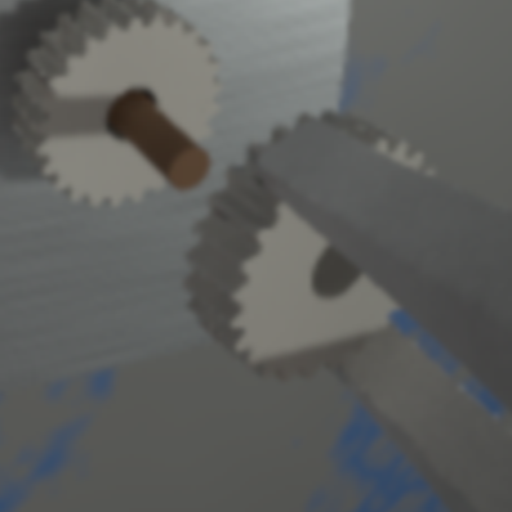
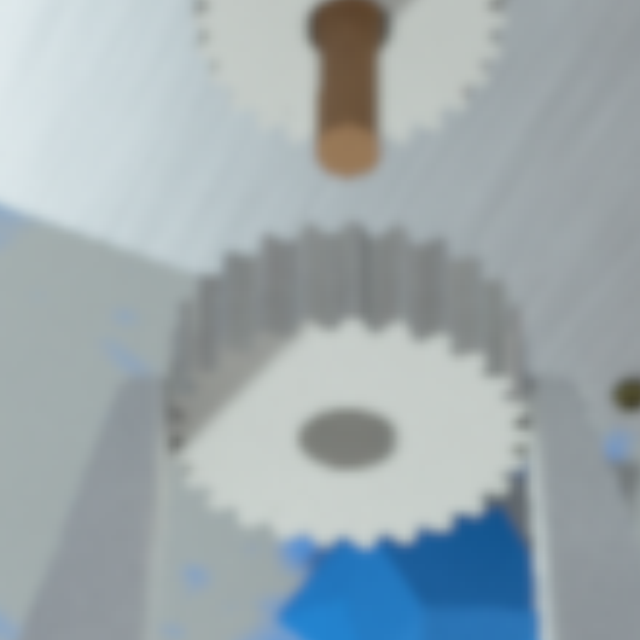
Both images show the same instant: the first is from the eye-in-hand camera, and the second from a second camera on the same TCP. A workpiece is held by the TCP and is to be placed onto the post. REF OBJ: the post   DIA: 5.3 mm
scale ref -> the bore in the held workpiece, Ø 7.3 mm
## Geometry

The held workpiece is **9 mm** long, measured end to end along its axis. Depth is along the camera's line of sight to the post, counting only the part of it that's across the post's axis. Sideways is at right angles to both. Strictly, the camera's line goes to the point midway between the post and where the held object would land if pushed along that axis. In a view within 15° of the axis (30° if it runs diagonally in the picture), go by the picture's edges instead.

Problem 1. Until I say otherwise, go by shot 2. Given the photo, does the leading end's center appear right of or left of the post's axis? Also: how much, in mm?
Right, 0.1 mm
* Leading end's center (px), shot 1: (289, 228)
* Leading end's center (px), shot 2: (349, 342)
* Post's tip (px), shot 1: (190, 169)
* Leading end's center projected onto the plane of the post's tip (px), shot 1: (208, 155)
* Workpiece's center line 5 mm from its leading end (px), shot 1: (317, 248)
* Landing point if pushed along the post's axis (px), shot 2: (349, 178)
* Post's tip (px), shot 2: (348, 152)
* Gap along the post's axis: 18.4 mm
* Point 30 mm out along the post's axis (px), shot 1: (326, 299)
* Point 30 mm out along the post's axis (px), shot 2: (348, 433)
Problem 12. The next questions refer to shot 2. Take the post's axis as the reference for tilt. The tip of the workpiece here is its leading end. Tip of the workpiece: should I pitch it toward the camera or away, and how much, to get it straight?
Away, 5°
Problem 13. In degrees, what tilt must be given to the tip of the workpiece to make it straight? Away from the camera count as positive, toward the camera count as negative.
+5°
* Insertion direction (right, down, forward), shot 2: [0.00, -0.73, 0.68]
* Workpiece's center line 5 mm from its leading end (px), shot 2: (348, 395)
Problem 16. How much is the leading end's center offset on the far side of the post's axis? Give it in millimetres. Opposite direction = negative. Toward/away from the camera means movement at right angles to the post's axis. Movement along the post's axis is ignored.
2.6
